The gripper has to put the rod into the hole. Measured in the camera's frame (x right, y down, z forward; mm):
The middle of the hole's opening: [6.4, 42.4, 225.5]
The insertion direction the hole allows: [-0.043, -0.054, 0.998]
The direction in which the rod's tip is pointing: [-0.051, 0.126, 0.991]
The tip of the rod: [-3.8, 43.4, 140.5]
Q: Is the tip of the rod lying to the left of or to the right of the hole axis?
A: Left
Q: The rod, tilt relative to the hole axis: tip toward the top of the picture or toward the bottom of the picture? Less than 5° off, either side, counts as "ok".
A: Down
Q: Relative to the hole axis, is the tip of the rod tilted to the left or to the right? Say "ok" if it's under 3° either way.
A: ok
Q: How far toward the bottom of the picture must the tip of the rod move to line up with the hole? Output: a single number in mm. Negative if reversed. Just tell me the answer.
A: 3.6
